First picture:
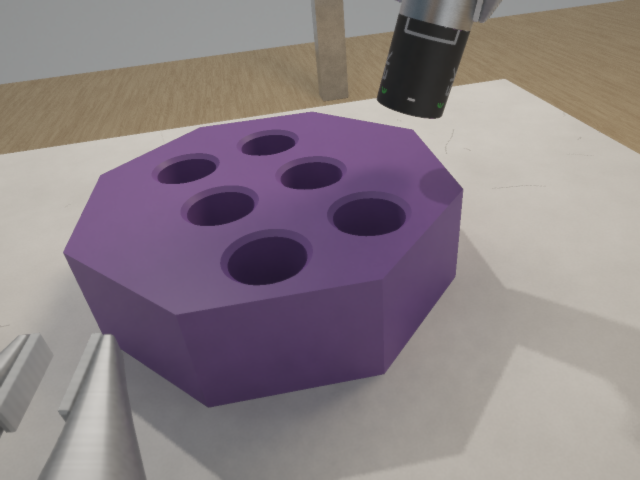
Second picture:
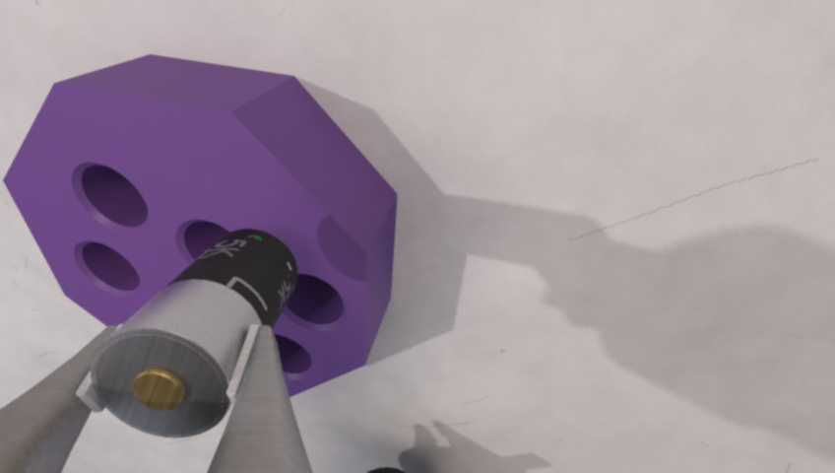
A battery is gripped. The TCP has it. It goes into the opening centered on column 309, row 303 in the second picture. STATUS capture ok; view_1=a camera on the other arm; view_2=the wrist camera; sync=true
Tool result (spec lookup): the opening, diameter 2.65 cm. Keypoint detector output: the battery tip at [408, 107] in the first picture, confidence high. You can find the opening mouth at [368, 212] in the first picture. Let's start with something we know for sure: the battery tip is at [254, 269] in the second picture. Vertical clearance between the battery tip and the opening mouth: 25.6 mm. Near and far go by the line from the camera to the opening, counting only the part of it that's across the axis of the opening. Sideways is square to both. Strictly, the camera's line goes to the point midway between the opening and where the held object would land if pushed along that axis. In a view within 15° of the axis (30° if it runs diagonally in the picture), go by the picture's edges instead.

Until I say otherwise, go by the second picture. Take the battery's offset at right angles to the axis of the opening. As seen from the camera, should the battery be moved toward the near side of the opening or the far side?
far

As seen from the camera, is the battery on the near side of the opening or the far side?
near

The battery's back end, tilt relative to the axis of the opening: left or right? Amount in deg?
3° right

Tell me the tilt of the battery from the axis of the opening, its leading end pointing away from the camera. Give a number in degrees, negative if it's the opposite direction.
17

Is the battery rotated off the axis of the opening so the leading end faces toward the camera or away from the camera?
away
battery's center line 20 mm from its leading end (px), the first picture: [424, 54]
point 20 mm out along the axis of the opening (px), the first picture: [367, 161]
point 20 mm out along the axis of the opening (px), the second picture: [286, 341]
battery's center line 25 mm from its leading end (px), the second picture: [217, 315]
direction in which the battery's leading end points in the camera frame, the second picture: [0.00, -0.37, 0.93]
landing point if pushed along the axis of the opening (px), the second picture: [292, 223]
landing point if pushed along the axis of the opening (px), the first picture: [407, 167]

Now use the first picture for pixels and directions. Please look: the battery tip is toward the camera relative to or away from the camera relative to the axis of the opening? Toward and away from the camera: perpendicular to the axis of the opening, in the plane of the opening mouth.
away

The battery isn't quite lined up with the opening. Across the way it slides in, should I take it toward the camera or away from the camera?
toward
